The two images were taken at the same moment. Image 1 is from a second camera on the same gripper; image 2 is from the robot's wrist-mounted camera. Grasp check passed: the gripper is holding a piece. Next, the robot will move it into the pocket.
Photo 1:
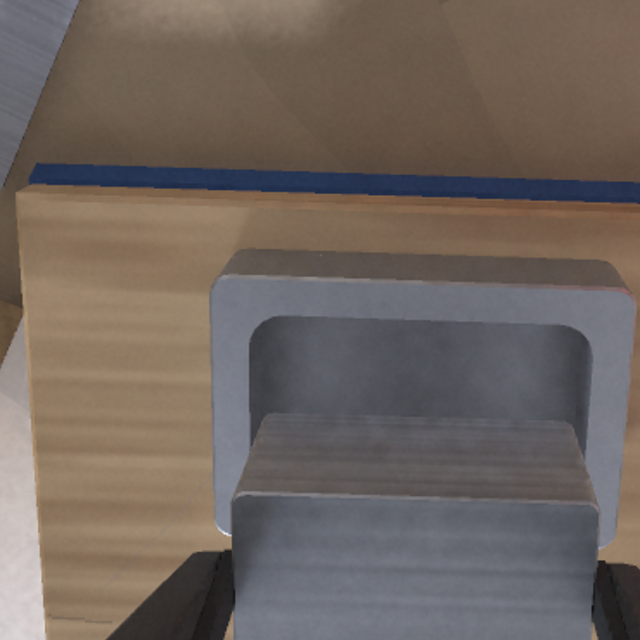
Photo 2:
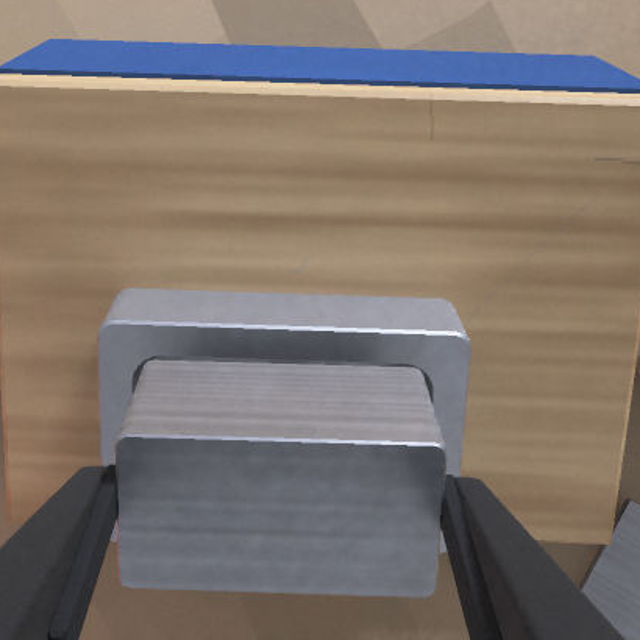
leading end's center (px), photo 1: (415, 493)
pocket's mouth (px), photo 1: (418, 417)
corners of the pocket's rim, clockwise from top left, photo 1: (248, 314), (595, 325), (580, 516), (250, 504)
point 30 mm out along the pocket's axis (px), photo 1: (415, 532)
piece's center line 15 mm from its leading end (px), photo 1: (414, 556)
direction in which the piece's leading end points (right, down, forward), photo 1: [0.02, -0.29, 0.96]
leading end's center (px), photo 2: (281, 431)
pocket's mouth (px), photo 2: (280, 442)
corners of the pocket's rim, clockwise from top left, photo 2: (131, 354), (435, 364), (422, 526), (133, 516)
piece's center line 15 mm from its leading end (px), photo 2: (279, 490)
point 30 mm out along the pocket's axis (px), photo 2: (277, 567)
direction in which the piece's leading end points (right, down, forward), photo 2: [0.02, -0.29, 0.96]
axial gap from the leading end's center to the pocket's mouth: 8.7 mm
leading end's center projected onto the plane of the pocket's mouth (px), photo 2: (282, 403)
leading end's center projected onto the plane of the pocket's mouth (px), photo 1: (416, 462)

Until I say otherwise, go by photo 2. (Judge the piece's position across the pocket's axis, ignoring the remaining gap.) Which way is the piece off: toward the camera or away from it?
Toward the camera, 5.8 mm.

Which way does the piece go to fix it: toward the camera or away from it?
Away from the camera, 5.8 mm.
